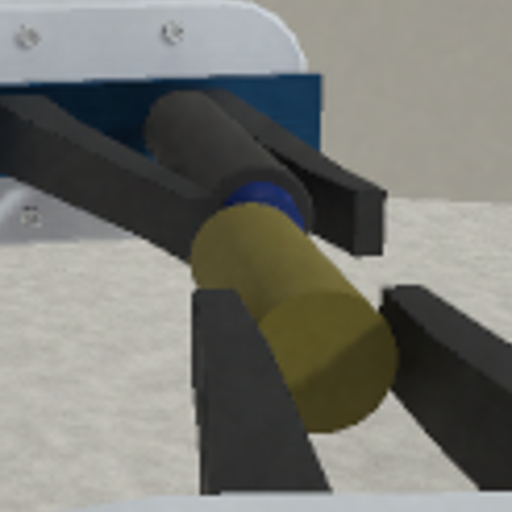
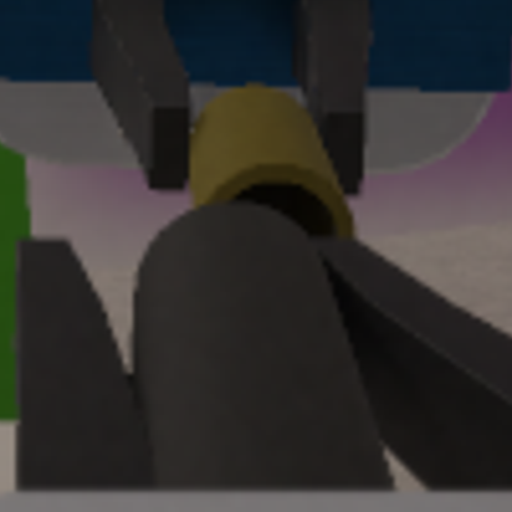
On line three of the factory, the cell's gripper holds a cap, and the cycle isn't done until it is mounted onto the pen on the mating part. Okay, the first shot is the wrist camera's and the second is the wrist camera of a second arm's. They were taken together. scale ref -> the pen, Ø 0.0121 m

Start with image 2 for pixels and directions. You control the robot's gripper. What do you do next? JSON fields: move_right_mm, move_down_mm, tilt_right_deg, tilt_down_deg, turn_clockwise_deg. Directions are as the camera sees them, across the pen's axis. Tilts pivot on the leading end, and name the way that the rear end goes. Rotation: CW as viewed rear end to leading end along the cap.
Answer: {"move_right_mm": -5.4, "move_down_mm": -0.9, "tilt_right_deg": 0, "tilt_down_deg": 0, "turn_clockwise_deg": 0}
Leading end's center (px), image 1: (248, 259)
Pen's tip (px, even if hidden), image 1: (275, 239)
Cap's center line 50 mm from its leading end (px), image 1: (313, 352)
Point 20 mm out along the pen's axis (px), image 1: (299, 268)
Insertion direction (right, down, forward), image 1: [0.02, -0.25, 0.97]
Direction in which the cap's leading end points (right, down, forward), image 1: [0.02, -0.25, 0.97]
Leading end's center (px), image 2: (274, 241)
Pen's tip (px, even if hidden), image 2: (225, 252)
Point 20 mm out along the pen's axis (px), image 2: (219, 211)
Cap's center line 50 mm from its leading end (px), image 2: (254, 154)
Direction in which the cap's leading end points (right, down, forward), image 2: [-0.17, 0.26, -0.95]
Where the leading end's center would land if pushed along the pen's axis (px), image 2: (280, 263)
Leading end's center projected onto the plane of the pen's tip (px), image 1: (238, 245)
